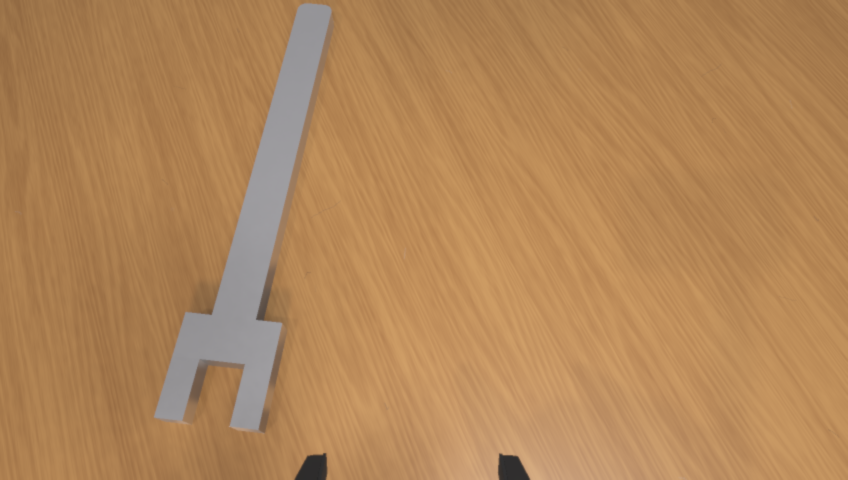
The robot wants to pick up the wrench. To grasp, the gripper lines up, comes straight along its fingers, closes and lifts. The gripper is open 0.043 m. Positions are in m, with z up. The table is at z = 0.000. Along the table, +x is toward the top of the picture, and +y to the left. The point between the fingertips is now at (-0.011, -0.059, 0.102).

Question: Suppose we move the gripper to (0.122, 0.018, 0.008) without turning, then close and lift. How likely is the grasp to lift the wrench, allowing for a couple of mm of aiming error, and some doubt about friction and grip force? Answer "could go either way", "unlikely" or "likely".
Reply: likely

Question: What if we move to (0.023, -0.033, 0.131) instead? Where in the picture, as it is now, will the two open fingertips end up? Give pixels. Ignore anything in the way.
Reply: (207, 292) and (395, 293)

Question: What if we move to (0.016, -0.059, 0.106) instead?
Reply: (332, 350) and (495, 351)

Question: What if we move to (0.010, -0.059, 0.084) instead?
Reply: (340, 388) and (486, 389)

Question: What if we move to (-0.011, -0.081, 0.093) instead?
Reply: (414, 465) and (576, 465)
